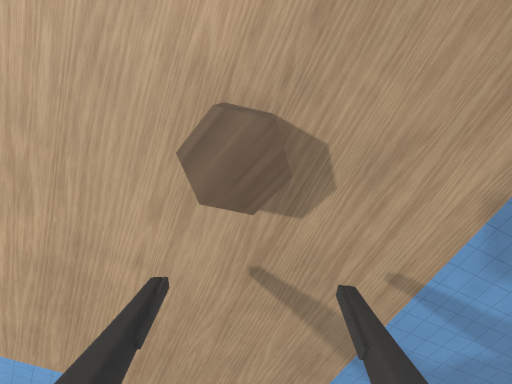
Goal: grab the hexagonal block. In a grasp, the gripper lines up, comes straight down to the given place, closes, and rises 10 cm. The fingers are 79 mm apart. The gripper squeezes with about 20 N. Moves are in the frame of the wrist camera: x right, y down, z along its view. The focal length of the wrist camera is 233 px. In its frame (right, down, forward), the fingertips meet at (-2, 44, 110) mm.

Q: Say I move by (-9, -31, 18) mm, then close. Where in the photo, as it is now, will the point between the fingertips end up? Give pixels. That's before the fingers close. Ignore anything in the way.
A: (236, 216)

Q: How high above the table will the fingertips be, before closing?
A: 18 mm

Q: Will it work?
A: No

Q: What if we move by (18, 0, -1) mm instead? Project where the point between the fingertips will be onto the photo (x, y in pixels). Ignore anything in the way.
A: (292, 286)

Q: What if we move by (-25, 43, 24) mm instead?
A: (209, 344)

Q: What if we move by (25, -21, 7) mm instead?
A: (302, 238)

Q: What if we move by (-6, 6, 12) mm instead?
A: (242, 288)

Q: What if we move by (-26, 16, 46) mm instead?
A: (214, 282)

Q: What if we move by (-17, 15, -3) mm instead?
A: (215, 321)

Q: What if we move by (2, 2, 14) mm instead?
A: (256, 279)
